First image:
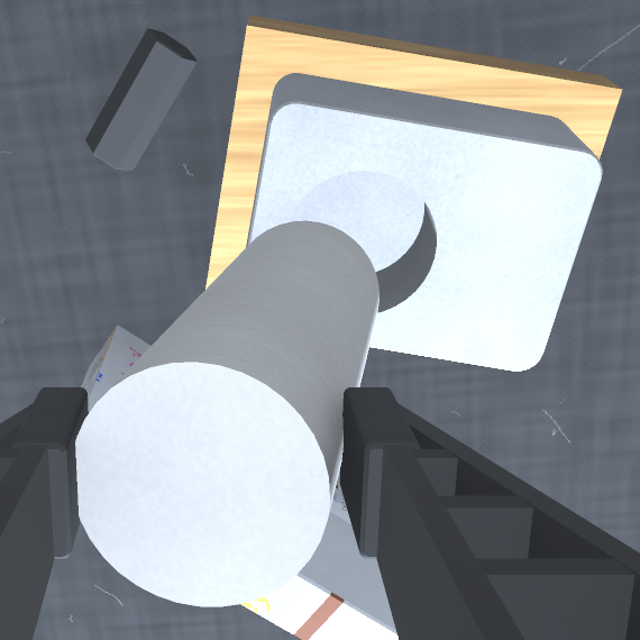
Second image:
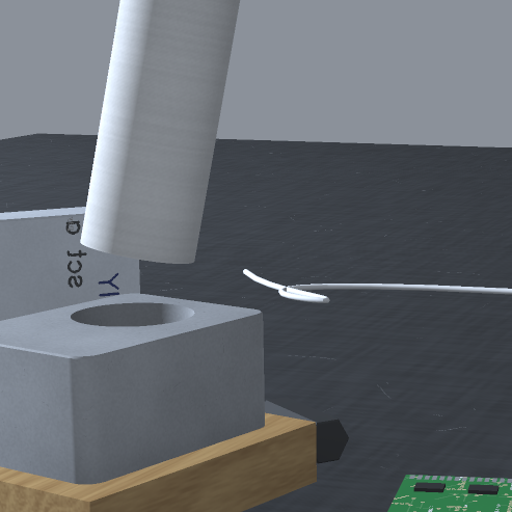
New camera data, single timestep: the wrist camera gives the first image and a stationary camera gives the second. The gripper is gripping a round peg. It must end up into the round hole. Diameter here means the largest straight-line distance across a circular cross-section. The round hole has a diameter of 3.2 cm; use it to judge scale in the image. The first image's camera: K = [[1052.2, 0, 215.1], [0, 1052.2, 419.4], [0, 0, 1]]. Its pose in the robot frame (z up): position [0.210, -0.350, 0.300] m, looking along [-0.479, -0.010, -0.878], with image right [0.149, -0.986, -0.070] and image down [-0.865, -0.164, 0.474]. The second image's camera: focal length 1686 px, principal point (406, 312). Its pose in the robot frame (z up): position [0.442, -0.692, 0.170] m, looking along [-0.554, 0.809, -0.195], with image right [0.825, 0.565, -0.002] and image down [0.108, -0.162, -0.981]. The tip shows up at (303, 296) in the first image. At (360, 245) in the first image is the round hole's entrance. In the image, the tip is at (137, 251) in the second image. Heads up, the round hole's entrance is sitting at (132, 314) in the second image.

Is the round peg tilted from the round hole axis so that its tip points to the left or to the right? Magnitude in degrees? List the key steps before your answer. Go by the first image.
Tip at (303, 296)
50 mm back along its center line: (265, 365)
If it were straight, that would be at (304, 410)
The difference has a component of 34.5 px to the left
At about 6.24 px/mm, that's 34.5 / 6.24 = 5.5 mm
Its back end leans asin(5.5 / 50) = 6° that way, so its tip points to the right
Final answer: Right, 6 degrees
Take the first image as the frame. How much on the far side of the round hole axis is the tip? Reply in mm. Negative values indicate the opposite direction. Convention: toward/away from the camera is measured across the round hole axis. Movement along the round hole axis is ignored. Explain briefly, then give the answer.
The first image: tip at (303, 296), round hole at (360, 245)
The second image: tip at (137, 251), round hole at (132, 314)
Let g be the gap along the axis, d the offset away from the first image's camera, and s the offset to the right in the first image
s ≈ -12.4 mm
In the first image it looks 8.0 mm out along the axis: 0.33 g + 0.94 d + 0.08 s = 8.0
In the second image it looks 16.7 mm out along the axis: 0.98 g + 0.09 d - 0.17 s = 16.7
Solving: g = 14.5 mm, d = 4.5 mm
Final answer: 4.5
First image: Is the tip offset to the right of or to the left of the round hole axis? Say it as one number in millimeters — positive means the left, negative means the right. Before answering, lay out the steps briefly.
Tip at (303, 296), round hole at (360, 245)
Gap along the axis ≈ 14.5 mm
Pushed straight in, it lands at (303, 271)
Its miss has a component of 58.5 px to the left
Scale that way ≈ 4.72 px/mm
Offset = 58.5 / 4.72 = 12.4 mm
Final answer: 12.4
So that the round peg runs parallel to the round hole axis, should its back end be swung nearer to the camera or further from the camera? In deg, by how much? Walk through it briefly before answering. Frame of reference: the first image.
Tip at (303, 296)
50 mm back along its center line: (265, 365)
If it were straight, that would be at (304, 410)
The difference has a component of 45.8 px nearer to the camera
At about 5.59 px/mm, that's 45.8 / 5.59 = 8.2 mm
Its back end leans asin(8.2 / 50) = 9° that way, so its tip points further from the camera
Final answer: Further, 9 degrees
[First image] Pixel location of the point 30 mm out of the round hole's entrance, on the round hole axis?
(368, 298)
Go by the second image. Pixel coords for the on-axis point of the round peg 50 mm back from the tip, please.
(169, 65)
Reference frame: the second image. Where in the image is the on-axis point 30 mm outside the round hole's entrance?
(128, 200)
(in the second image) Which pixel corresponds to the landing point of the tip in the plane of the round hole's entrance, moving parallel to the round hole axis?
(139, 304)
